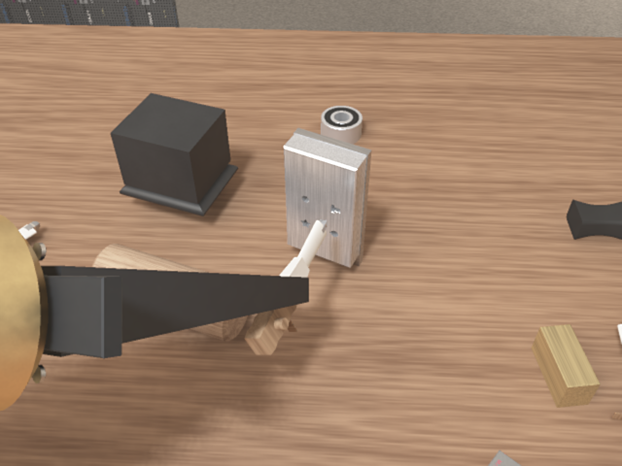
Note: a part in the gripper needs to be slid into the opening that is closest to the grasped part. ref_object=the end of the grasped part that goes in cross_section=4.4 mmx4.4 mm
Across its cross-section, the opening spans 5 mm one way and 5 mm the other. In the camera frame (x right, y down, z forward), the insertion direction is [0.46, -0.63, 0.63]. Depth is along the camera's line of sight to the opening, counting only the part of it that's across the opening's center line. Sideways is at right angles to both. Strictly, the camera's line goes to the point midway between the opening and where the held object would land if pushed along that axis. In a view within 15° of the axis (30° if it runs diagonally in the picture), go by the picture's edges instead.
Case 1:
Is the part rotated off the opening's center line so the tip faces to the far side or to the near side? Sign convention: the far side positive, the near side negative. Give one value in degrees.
3

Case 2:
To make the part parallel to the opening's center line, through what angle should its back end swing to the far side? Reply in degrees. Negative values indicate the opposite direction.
3

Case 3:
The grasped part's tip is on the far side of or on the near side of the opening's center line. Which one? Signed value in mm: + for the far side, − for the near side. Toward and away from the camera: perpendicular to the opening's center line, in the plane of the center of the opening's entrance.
-5.1

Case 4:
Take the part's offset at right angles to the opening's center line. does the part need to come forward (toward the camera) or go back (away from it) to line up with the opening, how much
back, 5.1 mm

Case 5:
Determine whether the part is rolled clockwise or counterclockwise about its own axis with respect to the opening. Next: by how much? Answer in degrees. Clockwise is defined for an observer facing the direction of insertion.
Unclear from this view: somewhere between 22° counterclockwise and 63° counterclockwise. A closer look or another angle would help.

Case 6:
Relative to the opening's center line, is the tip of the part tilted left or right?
Left

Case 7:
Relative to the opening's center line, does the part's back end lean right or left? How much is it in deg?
Right, 6°
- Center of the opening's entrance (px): (335, 209)
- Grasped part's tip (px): (324, 221)
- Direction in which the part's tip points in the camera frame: [0.36, -0.66, 0.67]
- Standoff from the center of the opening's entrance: 15.0 mm
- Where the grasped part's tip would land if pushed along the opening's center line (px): (337, 203)
